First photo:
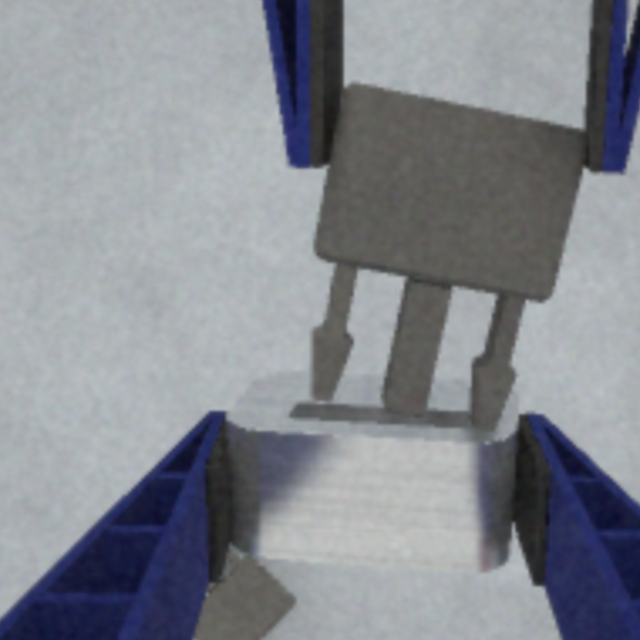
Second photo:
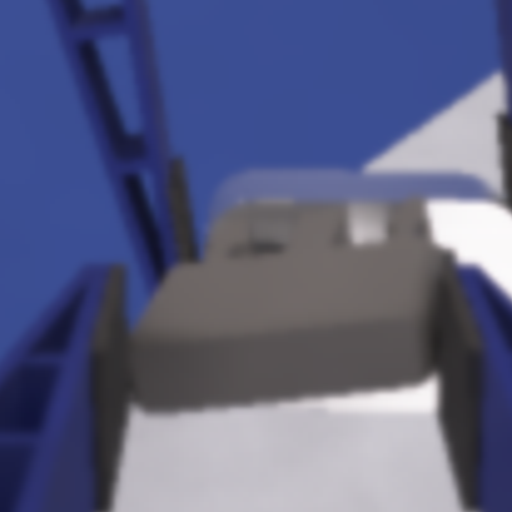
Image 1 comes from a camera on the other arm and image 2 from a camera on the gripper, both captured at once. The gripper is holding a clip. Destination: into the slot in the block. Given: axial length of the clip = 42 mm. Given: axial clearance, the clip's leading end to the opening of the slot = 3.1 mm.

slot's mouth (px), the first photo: (390, 415)
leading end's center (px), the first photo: (401, 409)
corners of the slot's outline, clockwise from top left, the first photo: (297, 402), (492, 413), (490, 430), (286, 418)
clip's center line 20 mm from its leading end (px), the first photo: (432, 268)
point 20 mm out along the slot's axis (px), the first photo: (392, 280)
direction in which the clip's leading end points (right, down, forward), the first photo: [-0.19, 0.95, 0.24]
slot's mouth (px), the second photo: (345, 270)
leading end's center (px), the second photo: (329, 232)
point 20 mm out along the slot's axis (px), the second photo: (354, 314)
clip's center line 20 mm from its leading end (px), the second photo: (305, 289)
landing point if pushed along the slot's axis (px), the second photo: (328, 227)
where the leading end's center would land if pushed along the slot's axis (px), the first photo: (401, 430)

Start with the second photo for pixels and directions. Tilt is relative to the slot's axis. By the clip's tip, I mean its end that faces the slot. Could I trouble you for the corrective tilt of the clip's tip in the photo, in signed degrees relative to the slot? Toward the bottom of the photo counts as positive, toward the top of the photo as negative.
+6°

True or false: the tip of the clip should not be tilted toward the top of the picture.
True

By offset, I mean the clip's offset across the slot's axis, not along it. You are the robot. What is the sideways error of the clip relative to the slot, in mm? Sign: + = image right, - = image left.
-2.2 mm

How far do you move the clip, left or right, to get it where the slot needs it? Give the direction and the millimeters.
2.2 mm right

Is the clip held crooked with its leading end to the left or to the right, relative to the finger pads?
right

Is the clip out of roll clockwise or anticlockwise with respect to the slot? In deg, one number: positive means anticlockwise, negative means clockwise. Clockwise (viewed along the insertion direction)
11

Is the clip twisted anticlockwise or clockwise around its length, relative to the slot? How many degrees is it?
11° anticlockwise

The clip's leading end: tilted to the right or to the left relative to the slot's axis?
right

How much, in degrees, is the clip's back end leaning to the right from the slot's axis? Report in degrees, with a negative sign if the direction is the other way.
-10

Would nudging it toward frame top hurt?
Yes

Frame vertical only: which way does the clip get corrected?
Toward the bottom

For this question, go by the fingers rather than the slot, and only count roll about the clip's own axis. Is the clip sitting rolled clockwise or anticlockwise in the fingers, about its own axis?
anticlockwise

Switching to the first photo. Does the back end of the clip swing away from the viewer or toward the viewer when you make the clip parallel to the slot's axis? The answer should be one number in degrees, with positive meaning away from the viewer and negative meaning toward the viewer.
-5
